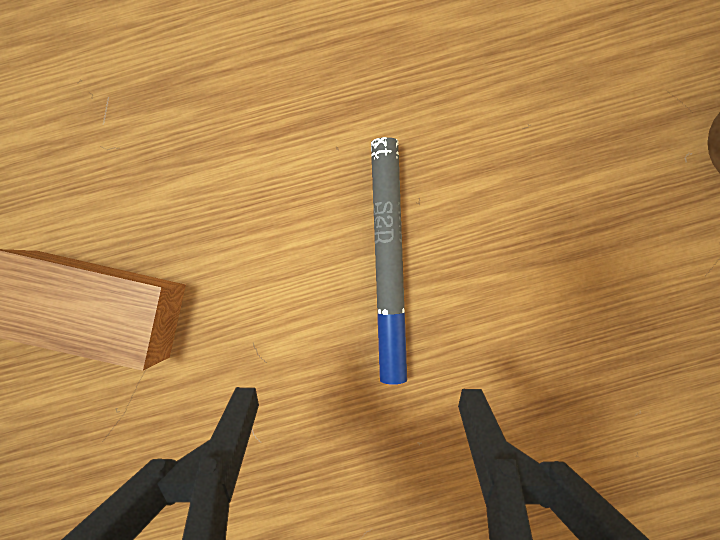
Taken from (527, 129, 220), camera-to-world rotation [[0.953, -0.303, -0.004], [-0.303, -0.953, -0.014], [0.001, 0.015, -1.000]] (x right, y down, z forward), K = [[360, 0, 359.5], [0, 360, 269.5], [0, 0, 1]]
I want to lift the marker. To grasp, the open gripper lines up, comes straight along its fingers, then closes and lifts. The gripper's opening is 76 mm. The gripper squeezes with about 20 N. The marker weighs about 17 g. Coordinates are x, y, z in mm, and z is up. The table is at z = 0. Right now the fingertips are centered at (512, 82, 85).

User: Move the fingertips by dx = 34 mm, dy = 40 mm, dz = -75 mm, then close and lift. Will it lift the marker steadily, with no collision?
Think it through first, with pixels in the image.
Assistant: Open fingertips: (328, 267) and (459, 268)
Their height above the table: 11 mm
Way in: clear.
The fingers overlap it by 9 mm from their tips.
Width at the pads: 15 mm
Once gripped, the pads press on it about 5° from head-on.
Weight: about 17 g
Center of mass: (389, 262)
The pads can hold that.
Answer: Yes.
